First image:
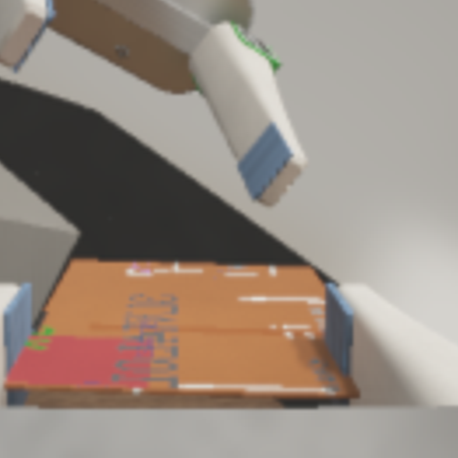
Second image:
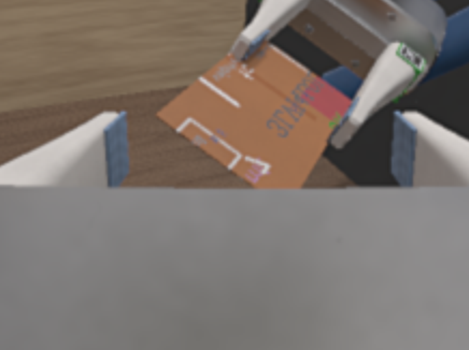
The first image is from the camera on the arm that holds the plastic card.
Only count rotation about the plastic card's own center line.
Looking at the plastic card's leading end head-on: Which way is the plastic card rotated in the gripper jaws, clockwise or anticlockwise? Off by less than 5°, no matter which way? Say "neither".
neither
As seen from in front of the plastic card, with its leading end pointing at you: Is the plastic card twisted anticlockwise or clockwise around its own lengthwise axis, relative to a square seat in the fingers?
Anticlockwise
